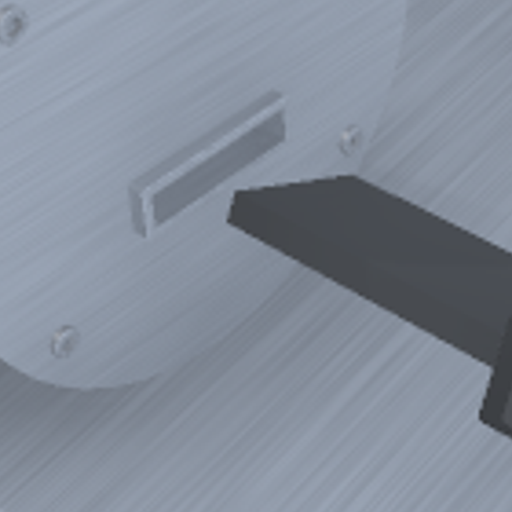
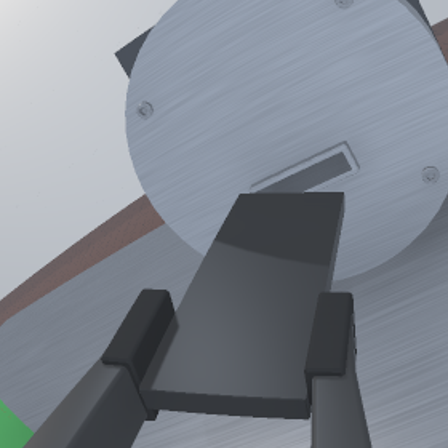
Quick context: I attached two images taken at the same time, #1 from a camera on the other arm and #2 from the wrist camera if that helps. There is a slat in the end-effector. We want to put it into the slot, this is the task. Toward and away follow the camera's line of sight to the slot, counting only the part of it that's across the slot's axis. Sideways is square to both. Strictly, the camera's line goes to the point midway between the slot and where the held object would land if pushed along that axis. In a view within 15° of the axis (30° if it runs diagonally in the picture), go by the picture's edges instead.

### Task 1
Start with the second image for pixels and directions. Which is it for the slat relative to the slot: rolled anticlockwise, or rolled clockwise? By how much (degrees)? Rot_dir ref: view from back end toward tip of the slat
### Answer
clockwise, 25°
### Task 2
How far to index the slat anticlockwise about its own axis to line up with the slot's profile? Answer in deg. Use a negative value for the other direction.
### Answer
25
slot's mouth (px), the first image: [221, 166]
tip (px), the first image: [291, 197]
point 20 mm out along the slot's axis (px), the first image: [308, 211]
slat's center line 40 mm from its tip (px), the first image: [486, 298]
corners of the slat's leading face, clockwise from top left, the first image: [233, 190], [351, 173], [343, 202], [225, 222]
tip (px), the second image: [292, 200]
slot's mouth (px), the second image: [302, 181]
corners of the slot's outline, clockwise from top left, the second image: [254, 192], [342, 151], [352, 169], [265, 209]
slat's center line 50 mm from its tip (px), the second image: [253, 306]
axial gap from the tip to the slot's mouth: 16.2 mm
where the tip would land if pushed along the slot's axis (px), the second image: [300, 178]
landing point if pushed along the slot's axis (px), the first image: [220, 161]
